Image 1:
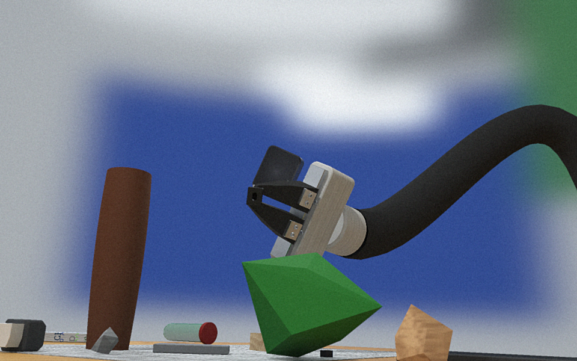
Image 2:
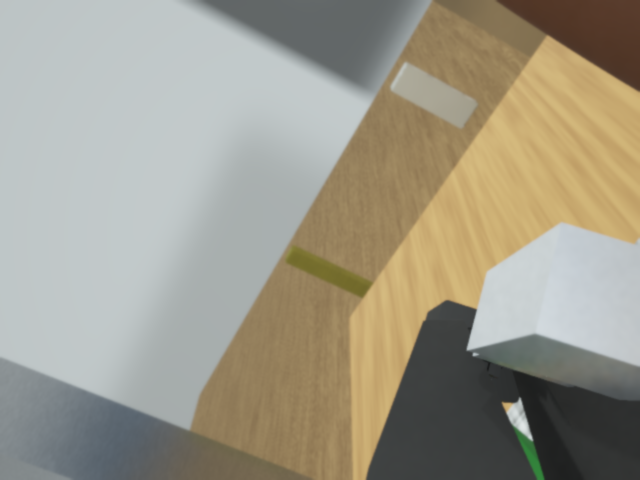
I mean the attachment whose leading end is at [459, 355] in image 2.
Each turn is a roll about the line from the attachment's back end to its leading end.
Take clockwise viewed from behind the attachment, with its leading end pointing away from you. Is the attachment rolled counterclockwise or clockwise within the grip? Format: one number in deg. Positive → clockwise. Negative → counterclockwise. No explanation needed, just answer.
18

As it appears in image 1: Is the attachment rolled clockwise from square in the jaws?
No
